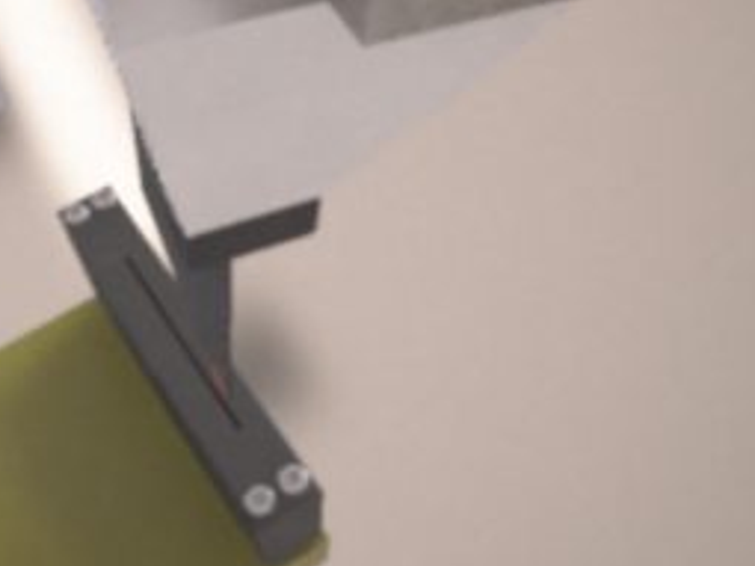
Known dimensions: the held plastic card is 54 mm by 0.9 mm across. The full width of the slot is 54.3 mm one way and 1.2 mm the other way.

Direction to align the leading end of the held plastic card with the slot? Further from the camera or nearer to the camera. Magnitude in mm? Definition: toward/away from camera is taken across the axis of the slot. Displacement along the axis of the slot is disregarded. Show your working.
Tip at (181, 287), slot at (179, 338)
Gap along the axis ≈ 28.7 mm
Pushed straight in, it lands at (199, 347)
Its miss has a component of 14.9 px nearer to the camera
Scale that way ≈ 3.81 px/mm
Offset = 14.9 / 3.81 = 3.9 mm
Answer: 3.9 mm further
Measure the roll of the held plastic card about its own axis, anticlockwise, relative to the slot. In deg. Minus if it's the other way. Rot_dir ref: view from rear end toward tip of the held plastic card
-11
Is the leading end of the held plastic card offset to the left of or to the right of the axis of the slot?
Right
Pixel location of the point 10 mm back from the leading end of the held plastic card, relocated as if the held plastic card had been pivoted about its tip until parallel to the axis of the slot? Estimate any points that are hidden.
(173, 261)
